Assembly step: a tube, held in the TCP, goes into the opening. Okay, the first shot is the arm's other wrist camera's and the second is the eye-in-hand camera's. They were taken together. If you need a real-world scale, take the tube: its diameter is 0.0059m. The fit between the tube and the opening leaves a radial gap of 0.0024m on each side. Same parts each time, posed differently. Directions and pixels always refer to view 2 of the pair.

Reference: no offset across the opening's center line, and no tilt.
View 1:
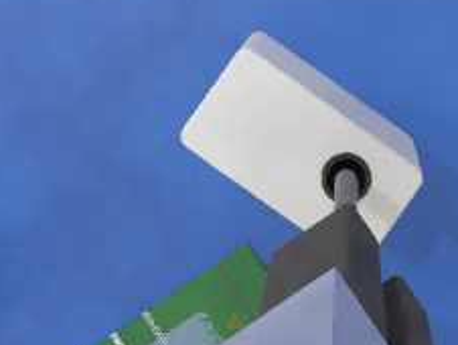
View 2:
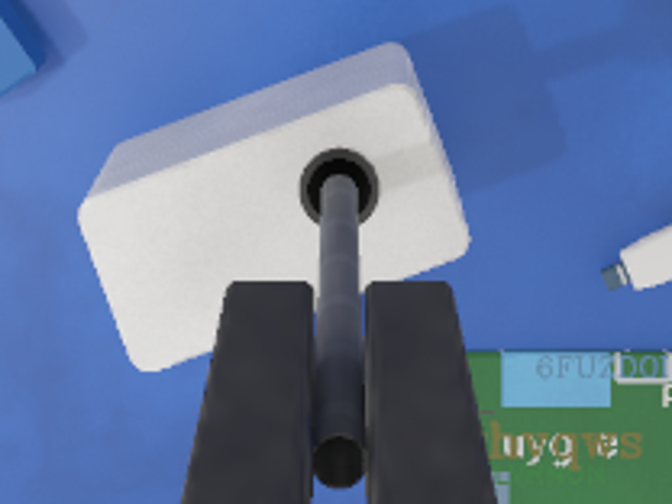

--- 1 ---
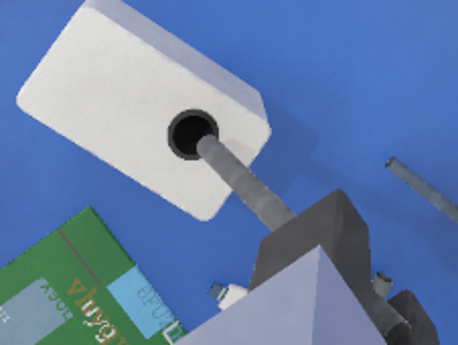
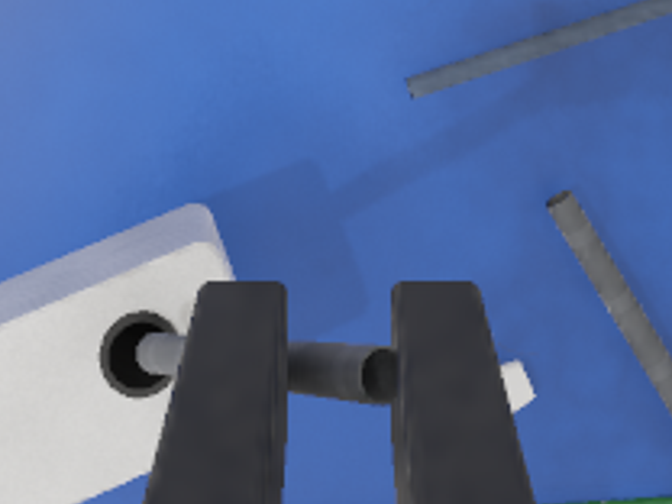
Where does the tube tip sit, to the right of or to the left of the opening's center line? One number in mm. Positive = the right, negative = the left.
2.2

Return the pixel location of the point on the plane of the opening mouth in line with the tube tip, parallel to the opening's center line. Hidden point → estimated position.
(154, 336)

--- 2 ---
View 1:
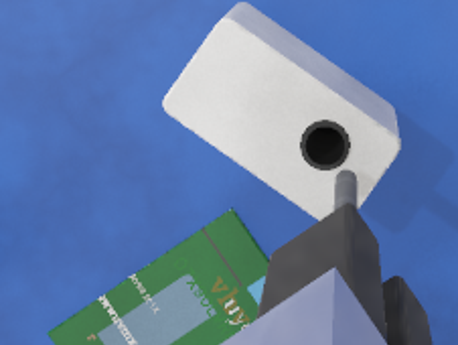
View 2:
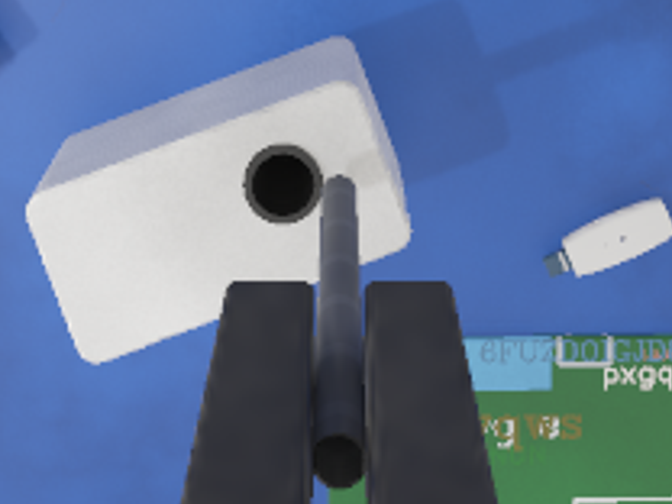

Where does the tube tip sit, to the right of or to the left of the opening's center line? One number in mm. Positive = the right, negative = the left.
9.5

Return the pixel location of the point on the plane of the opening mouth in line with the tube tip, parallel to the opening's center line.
(338, 181)
